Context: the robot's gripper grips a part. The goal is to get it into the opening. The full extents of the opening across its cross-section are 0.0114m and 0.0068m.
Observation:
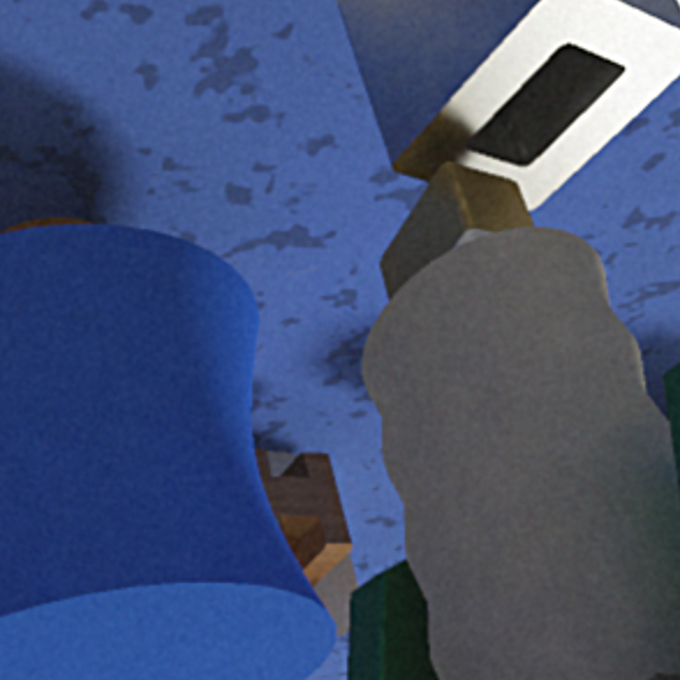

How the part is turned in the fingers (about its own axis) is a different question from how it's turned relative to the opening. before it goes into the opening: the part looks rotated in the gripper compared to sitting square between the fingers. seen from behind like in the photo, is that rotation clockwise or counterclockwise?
counterclockwise

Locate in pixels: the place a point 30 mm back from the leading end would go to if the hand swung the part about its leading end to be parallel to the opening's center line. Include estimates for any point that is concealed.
(576, 588)

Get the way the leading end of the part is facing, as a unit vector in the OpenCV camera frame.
[-0.18, -0.75, 0.64]

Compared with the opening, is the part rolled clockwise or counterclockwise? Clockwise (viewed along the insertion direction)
counterclockwise

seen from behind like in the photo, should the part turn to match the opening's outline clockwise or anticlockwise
clockwise

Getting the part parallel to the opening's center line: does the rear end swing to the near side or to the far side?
far side

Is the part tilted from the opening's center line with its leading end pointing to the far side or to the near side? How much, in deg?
far side, 9°

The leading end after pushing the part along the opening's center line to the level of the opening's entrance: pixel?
(437, 198)

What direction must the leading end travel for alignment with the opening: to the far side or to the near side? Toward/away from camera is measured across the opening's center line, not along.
near side

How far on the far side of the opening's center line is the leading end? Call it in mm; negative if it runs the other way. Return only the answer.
5.2

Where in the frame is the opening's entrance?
(544, 108)

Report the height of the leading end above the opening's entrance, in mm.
2.3 mm

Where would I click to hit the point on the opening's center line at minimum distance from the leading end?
(554, 131)
